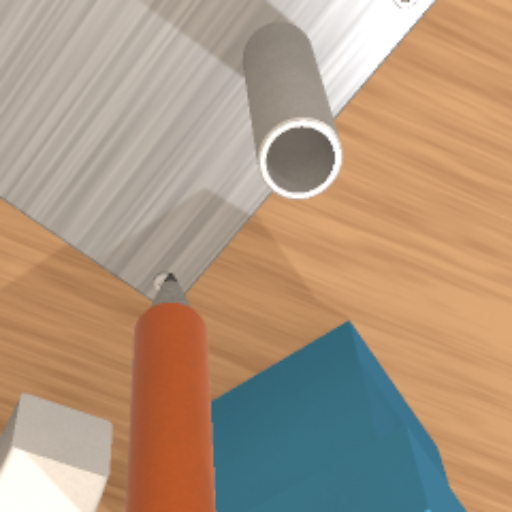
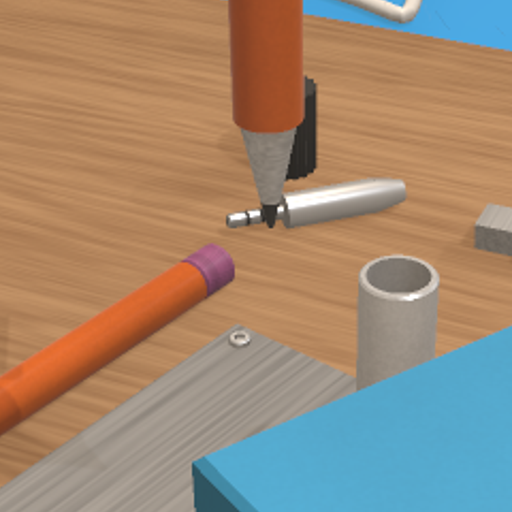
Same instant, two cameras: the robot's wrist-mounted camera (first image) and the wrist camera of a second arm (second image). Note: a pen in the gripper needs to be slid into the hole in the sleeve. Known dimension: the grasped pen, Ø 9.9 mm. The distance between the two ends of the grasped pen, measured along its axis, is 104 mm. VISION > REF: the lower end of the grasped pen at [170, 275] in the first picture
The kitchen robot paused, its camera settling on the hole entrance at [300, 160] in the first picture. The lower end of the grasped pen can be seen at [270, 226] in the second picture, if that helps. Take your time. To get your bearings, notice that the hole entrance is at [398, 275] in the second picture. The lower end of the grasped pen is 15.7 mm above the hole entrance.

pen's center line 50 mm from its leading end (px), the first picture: [170, 476]
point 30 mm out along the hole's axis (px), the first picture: [319, 247]
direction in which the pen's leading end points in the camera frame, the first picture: [0.00, -0.61, 0.79]
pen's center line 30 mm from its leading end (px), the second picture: [266, 32]
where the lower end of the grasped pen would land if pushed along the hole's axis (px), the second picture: [273, 315]
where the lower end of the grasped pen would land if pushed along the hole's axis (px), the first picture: [170, 230]

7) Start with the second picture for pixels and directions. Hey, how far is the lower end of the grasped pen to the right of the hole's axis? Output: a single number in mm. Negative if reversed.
-19.5

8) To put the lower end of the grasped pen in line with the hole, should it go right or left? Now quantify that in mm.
right, 19.5 mm

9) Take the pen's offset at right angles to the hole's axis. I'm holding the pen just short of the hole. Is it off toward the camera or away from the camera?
It's off toward the camera.

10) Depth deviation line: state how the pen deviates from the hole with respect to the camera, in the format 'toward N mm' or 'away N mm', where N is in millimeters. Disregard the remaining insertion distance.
toward 11.3 mm

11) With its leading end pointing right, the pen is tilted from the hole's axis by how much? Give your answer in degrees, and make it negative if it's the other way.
0
